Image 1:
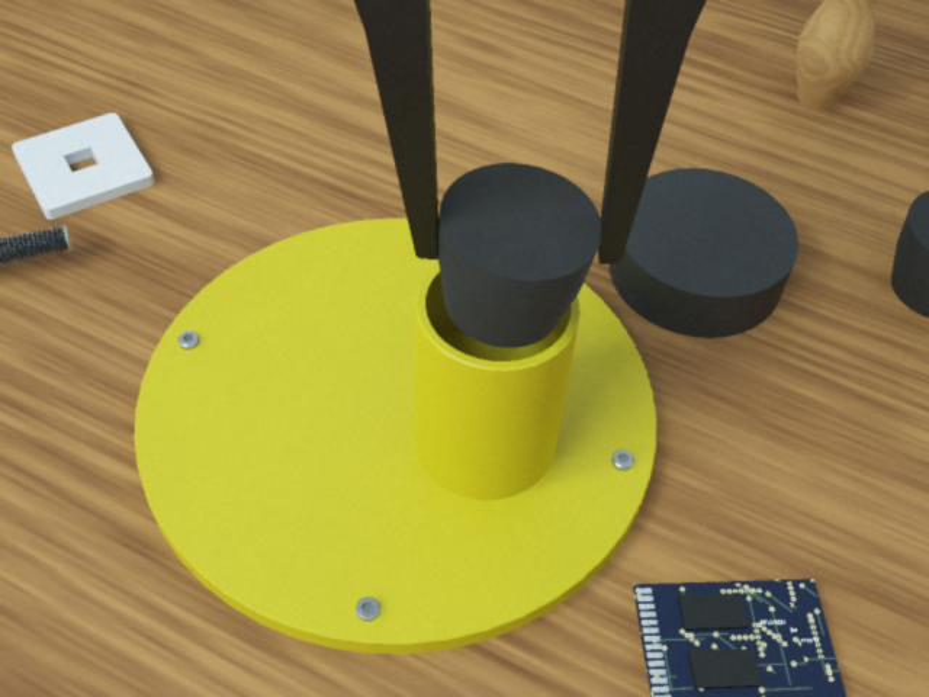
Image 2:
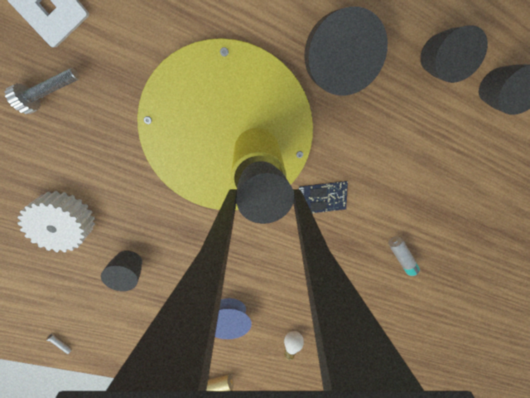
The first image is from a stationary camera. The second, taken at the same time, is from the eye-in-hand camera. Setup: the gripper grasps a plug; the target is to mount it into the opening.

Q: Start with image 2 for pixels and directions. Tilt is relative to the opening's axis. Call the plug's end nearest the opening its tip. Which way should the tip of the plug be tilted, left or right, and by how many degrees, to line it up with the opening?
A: Right, 4 degrees
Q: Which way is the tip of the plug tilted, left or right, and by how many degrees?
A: Left, 4 degrees
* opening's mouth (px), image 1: (498,304)
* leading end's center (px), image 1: (503,301)
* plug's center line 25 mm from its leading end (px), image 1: (520,220)
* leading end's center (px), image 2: (260,179)
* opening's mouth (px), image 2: (258,178)
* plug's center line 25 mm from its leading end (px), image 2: (265,199)
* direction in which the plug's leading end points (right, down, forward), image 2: [-0.13, -0.50, 0.85]
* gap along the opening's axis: 1.1 mm
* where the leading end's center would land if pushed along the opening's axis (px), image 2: (260,179)
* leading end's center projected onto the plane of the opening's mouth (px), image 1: (502,305)
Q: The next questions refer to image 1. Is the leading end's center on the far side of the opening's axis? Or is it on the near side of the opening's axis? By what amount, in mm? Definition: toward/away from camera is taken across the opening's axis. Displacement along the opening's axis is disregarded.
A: near side, 0.1 mm
